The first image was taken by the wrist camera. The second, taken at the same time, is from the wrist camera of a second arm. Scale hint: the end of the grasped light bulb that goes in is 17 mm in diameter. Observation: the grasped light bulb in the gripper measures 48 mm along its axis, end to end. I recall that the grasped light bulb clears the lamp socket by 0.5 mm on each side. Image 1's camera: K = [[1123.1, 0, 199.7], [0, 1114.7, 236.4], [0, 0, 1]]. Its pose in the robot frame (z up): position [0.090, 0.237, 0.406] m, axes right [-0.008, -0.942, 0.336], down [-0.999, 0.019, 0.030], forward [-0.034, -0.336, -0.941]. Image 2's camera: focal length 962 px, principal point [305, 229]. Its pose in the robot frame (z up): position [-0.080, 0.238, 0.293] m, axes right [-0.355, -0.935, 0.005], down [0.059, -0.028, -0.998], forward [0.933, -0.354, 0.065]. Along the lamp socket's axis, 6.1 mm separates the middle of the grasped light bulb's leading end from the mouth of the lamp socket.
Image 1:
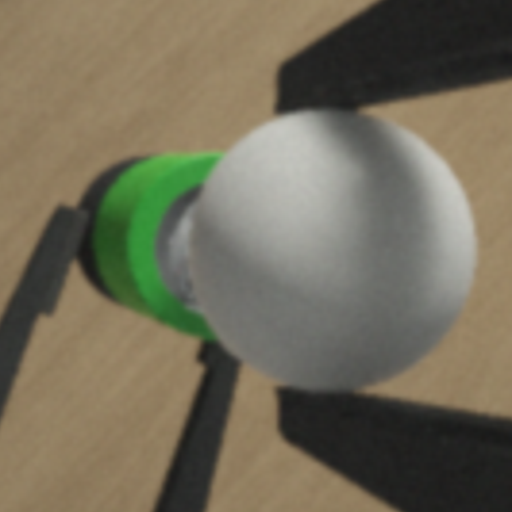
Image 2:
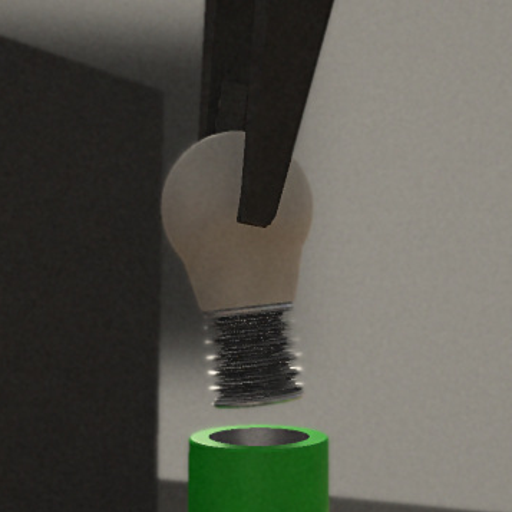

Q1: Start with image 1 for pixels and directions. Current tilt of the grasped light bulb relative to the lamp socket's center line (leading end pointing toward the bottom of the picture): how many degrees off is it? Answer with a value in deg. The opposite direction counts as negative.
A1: 3.2

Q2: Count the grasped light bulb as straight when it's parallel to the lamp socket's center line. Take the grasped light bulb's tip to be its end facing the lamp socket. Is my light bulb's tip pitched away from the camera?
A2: Yes.
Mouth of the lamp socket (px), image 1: [219, 247]
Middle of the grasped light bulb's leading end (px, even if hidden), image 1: [234, 252]
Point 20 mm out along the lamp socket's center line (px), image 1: [278, 258]
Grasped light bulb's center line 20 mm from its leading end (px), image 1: [282, 251]
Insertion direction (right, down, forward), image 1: [-0.33, -0.06, 0.94]
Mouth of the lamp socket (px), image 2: [259, 436]
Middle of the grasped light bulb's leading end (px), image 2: [259, 401]
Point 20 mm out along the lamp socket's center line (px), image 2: [259, 322]
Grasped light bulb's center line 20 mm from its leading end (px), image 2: [246, 289]
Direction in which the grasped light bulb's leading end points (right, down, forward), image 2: [0.11, 0.99, -0.07]
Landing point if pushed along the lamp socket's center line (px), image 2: [258, 436]
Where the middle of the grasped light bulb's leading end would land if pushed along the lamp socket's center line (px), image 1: [218, 248]
